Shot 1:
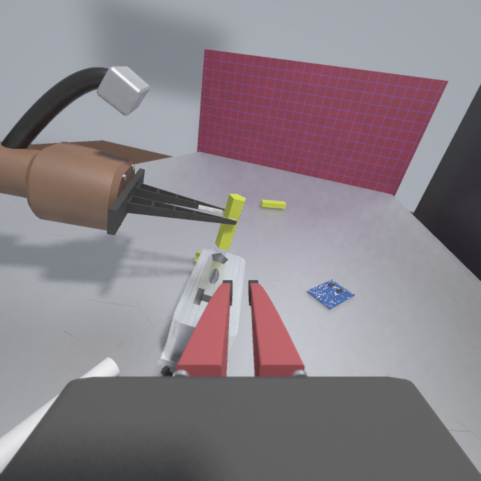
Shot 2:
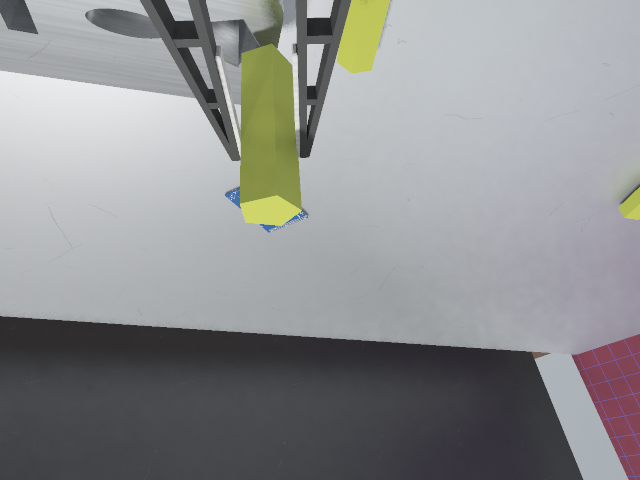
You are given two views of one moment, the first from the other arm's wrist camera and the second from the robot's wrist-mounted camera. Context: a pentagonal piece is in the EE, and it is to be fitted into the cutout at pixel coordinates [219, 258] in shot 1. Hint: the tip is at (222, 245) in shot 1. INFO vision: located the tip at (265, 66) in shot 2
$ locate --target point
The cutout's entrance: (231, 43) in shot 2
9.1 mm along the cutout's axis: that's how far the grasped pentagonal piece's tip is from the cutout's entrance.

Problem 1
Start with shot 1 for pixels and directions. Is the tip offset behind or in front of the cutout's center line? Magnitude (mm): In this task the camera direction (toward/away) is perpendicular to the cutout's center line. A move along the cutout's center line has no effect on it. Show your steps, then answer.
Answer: Shot 1: tip at (222, 245), cutout at (219, 258)
Shot 2: tip at (265, 66), cutout at (231, 43)
Let g be the gap along the axis, d the offset away from shot 1's camera, and s the offset to the right in shot 1
s ≈ -0.8 mm
In shot 1 it looks 14.1 mm out along the axis: 0.84 g + 0.54 d = 14.1
In shot 2 it looks 12.0 mm across the axis (right is positive): 1.0 d - 0.05 s = 12.0
Solving: g = 9.1 mm, d = 12.0 mm
So: 12.0 mm behind

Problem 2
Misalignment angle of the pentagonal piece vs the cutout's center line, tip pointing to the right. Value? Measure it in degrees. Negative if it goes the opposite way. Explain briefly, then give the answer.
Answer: Tip at (222, 245)
50 mm back along its center line: (235, 205)
If it were straight, that would be at (236, 205)
The difference has a component of 0.6 px to the left
At about 0.97 px/mm, that's 0.6 / 0.97 = 0.6 mm
Its rear end leans asin(0.6 / 50) = 1° that way, so its tip points to the right
So: 1

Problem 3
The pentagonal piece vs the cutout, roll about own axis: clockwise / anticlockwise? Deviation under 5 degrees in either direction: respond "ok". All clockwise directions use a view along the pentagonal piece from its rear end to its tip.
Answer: anticlockwise
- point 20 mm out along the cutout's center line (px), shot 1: (224, 242)
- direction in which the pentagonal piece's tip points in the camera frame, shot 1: [-0.29, 0.84, 0.45]
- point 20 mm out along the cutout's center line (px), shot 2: (230, 84)
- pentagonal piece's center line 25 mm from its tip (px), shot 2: (267, 120)
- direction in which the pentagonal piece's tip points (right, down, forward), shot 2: [-0.08, -0.90, 0.42]
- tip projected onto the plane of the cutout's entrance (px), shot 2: (265, 47)
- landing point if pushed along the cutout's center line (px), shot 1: (220, 252)

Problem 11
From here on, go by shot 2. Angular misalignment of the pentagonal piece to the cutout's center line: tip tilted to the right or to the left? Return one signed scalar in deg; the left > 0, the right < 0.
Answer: 0
